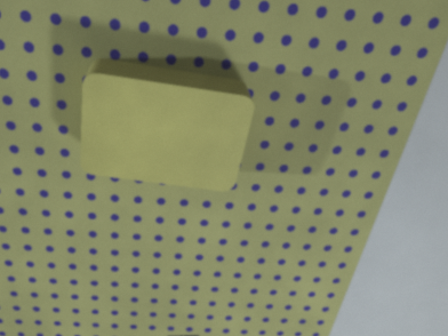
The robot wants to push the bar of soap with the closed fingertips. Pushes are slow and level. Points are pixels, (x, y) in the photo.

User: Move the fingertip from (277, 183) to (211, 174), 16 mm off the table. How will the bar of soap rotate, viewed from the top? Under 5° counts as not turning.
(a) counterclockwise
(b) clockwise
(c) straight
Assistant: b

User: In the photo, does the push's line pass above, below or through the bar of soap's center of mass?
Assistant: Below it

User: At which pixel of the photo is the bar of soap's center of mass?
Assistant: (164, 127)

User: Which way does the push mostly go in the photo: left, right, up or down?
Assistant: left
